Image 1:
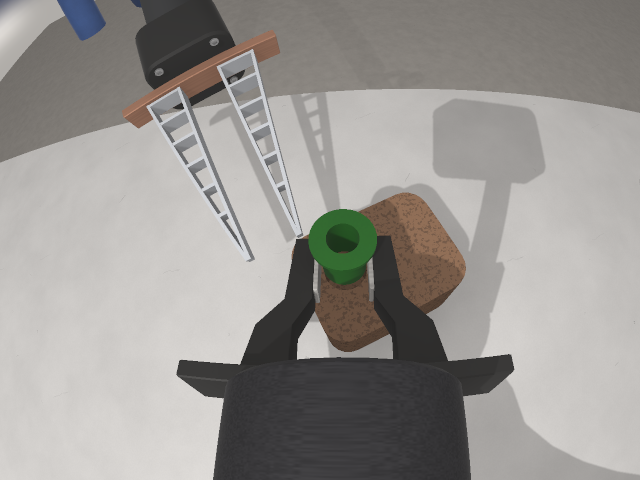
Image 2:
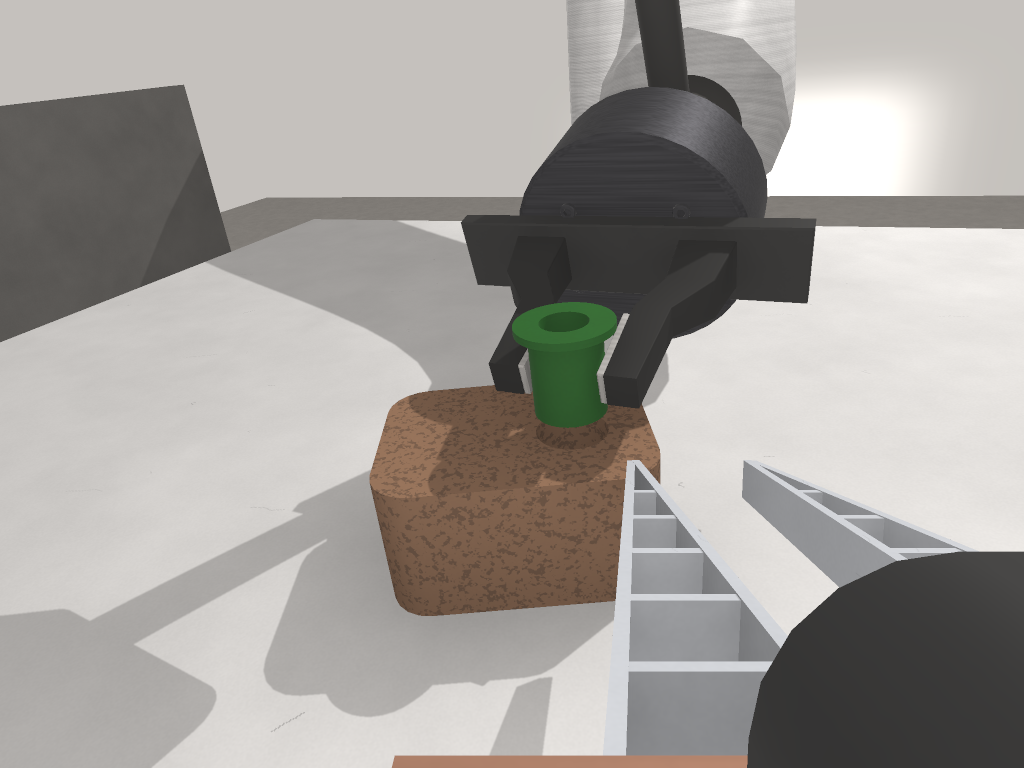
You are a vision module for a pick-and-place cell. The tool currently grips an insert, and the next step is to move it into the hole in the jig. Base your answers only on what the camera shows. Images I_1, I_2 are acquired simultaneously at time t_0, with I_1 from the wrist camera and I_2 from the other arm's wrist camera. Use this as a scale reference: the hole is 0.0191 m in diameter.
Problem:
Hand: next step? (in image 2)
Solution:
It's lined up and straight, so push it straight in.
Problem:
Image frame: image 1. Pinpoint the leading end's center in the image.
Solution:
(344, 264)
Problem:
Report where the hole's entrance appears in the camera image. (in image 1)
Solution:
(345, 269)
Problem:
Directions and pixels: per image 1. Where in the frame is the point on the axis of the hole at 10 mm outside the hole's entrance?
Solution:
(344, 261)
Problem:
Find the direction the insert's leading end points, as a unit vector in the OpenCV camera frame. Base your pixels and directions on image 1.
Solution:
[0.09, 0.46, 0.88]
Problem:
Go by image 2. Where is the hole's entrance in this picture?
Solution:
(572, 429)
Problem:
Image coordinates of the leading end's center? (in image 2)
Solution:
(571, 408)
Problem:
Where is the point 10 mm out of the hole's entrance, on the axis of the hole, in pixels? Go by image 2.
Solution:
(570, 396)
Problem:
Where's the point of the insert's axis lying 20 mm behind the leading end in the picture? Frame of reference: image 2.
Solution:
(565, 338)
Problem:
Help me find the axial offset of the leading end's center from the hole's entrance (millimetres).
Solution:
6 mm
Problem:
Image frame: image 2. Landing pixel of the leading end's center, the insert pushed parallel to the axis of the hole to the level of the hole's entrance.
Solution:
(572, 430)
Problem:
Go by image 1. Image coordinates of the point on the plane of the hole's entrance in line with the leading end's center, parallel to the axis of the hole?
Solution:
(345, 269)
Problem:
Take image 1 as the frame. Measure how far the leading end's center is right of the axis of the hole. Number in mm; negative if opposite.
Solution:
0
